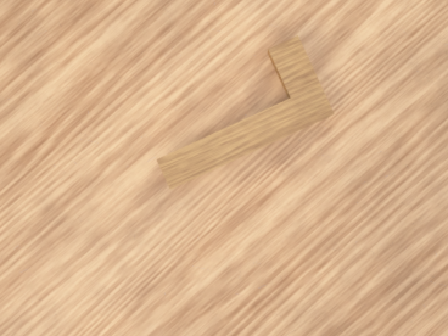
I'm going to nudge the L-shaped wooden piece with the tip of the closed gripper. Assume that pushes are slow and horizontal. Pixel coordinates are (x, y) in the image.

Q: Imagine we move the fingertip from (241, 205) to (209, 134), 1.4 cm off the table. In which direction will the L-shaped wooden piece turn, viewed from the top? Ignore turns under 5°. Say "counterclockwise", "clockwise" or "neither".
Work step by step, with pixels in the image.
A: In the image, it goes mostly up.
The center of mass is at (256, 120).
The push's line passes left of the center of mass.
Pushing up, left of the center of mass, turns it clockwise.
Answer: clockwise
